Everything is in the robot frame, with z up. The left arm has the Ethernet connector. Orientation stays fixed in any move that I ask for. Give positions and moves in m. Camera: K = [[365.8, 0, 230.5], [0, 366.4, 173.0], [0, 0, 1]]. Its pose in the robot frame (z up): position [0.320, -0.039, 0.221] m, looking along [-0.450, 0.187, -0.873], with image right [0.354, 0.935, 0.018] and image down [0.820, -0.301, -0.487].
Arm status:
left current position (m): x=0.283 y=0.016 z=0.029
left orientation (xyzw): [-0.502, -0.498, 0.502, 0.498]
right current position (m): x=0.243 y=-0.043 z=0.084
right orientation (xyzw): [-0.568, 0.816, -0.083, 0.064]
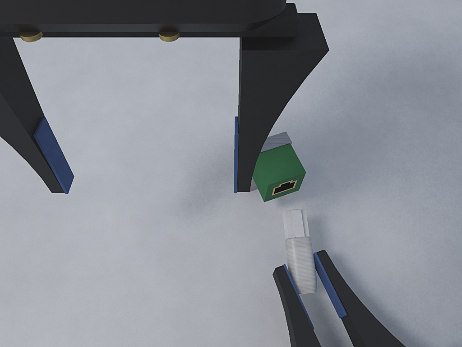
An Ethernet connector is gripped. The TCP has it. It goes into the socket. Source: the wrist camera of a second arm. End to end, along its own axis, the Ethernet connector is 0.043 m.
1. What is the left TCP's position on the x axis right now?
0.283
